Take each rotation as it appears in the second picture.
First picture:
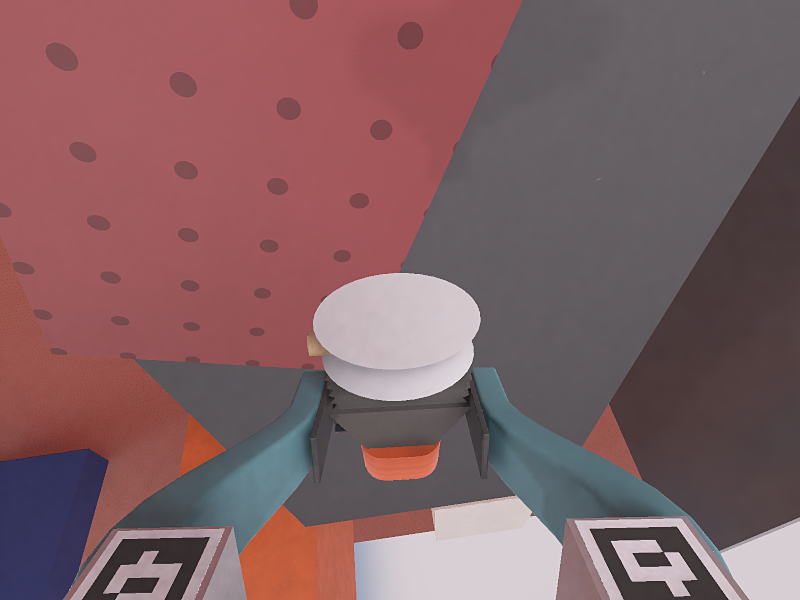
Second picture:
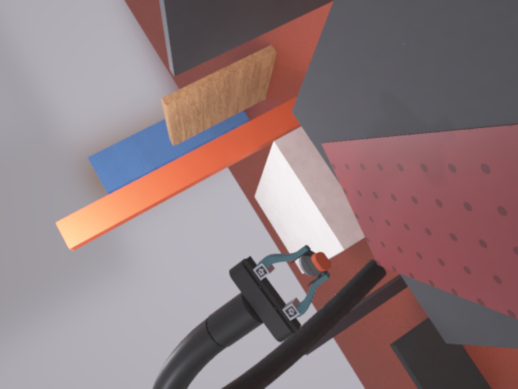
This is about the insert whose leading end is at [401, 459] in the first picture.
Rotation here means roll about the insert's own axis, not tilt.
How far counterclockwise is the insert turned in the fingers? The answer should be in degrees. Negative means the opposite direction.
-2
